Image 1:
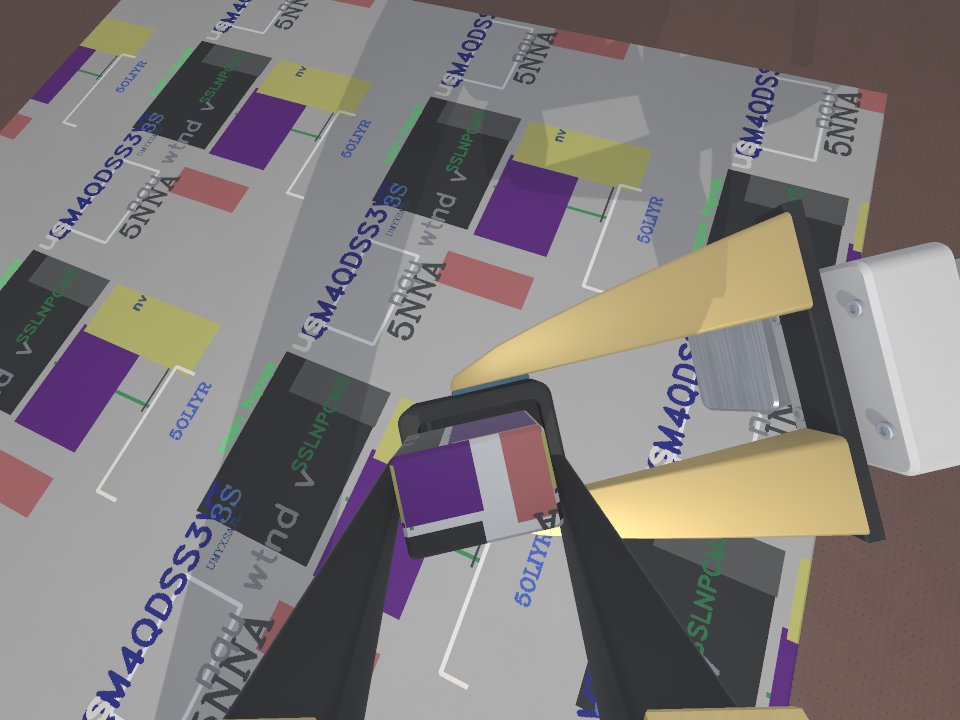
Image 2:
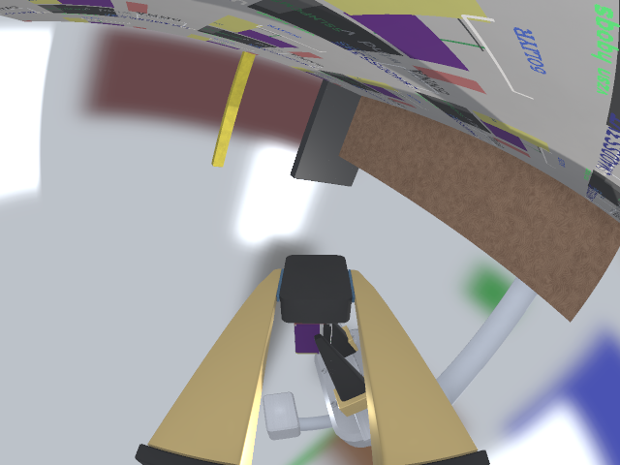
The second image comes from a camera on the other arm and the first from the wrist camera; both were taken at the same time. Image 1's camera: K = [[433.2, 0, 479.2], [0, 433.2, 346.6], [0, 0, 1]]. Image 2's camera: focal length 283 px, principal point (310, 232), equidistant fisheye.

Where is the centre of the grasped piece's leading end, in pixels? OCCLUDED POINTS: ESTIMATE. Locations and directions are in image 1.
(475, 462)
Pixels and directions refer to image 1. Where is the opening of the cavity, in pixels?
(486, 452)
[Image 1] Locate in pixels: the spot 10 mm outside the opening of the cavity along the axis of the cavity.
(488, 461)
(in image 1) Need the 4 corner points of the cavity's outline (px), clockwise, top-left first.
(415, 424), (538, 396), (557, 480), (434, 509)
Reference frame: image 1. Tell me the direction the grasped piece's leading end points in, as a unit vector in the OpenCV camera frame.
[-0.02, 0.02, 1.00]
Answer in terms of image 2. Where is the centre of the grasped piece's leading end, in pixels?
(313, 306)
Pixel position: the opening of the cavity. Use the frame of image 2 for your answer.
(313, 299)
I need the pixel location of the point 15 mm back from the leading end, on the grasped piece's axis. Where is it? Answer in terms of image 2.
(312, 325)
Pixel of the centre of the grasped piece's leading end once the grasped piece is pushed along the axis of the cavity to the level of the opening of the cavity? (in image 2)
(313, 295)
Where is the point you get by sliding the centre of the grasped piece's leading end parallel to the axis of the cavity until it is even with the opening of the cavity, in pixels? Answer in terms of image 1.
(475, 455)
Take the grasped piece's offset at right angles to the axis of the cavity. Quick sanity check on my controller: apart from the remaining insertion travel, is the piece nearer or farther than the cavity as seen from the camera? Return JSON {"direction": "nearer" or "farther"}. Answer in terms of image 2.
{"direction": "farther"}
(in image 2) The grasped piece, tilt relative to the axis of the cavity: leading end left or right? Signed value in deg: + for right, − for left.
0
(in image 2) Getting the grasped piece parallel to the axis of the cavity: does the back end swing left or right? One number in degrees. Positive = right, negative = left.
0
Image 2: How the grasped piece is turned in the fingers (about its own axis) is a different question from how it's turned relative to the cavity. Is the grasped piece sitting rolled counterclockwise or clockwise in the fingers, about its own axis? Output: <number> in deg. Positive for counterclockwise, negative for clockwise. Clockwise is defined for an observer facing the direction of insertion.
11
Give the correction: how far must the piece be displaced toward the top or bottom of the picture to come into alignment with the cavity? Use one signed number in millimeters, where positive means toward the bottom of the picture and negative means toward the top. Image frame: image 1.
-1 mm
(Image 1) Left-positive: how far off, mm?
3 mm
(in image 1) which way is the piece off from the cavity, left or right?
left
